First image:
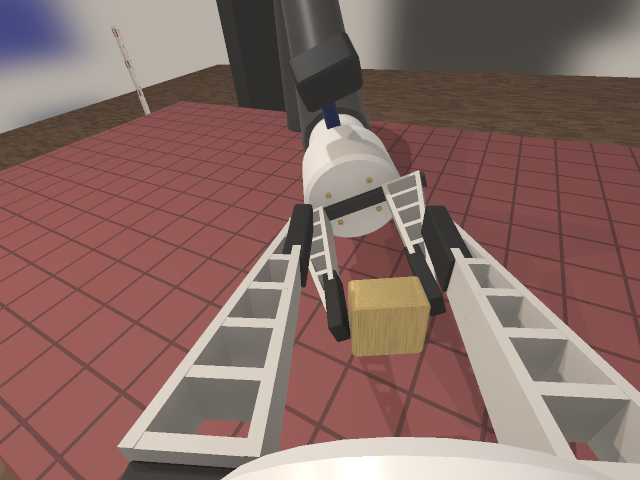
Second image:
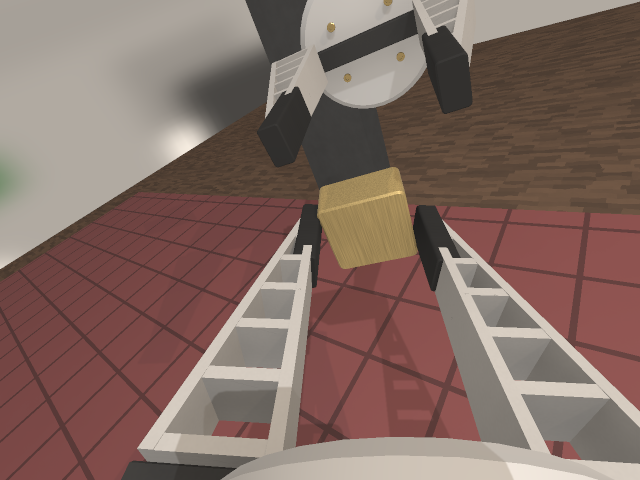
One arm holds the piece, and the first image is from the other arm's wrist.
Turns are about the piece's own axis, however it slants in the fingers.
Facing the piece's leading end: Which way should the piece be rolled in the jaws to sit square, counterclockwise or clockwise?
Counterclockwise
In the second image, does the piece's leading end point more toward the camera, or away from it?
Away
